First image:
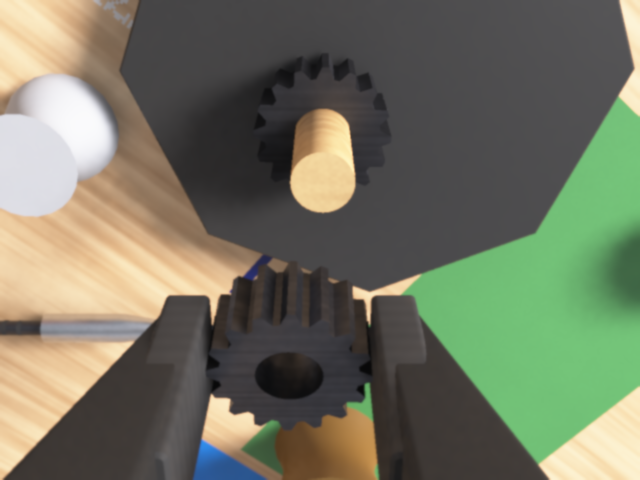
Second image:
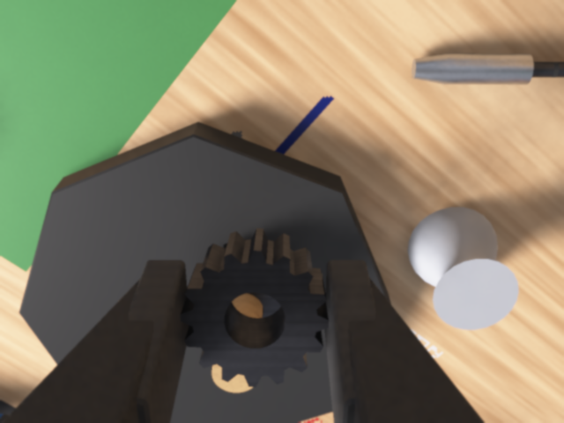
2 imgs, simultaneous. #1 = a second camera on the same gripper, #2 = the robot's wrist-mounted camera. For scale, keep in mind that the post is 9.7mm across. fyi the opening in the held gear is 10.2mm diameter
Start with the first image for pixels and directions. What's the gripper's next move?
Tilt the held gear's rear end 10 degrees closer to the camera, pivoting on its leading end. Move the held gear 4.1 mm right and 22.5 mm closer to the camera. Then slide it straight on.
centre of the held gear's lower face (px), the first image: (291, 321)
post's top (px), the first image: (322, 182)
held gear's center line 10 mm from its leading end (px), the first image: (289, 367)
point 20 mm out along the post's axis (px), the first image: (323, 242)
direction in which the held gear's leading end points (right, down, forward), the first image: [0.00, -0.60, 0.80]
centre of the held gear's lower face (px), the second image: (257, 292)
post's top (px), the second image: (235, 374)
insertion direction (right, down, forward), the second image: [0.00, -0.44, 0.90]
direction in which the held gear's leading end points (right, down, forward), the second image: [0.00, -0.27, 0.96]
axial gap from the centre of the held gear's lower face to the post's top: 3.7 mm
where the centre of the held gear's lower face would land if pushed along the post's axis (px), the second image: (258, 281)
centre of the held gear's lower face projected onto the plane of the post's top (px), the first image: (292, 309)
